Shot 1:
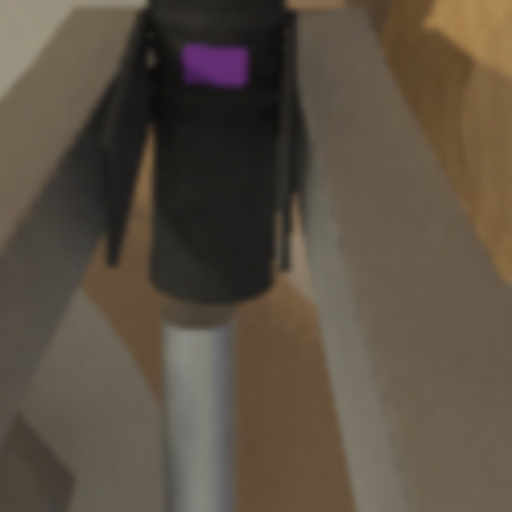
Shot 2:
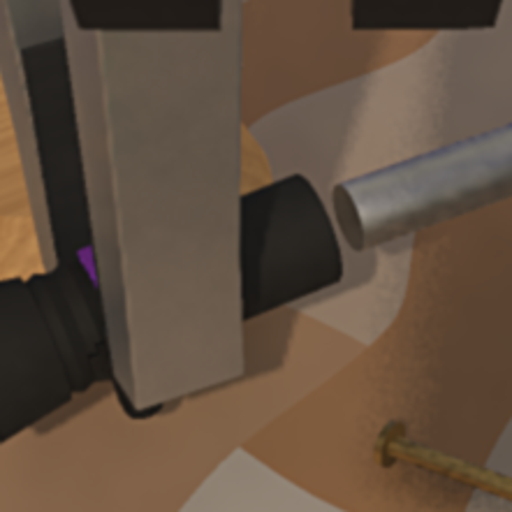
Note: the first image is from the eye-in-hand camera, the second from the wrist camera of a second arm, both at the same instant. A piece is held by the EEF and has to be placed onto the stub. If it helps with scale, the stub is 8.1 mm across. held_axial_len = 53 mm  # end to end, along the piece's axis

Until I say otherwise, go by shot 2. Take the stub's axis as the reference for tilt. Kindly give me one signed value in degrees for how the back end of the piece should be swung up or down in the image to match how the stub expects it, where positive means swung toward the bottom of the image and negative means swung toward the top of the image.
-2°
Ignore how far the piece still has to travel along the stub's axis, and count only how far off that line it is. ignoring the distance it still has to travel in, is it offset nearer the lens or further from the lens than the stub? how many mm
further from the lens, 2 mm
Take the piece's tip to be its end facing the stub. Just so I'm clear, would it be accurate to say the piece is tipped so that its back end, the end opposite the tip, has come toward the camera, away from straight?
No
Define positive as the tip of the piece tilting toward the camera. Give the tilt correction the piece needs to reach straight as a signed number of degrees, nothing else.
-5
